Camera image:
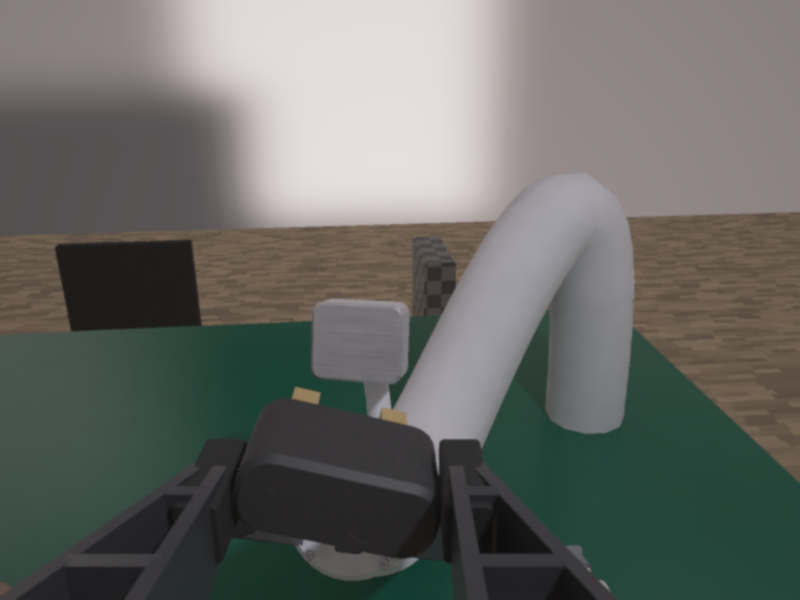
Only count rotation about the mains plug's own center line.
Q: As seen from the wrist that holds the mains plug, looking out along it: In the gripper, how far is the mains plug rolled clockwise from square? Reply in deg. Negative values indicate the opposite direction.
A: +15
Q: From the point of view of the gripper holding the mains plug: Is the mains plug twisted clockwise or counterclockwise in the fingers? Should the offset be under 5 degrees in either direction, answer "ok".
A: clockwise
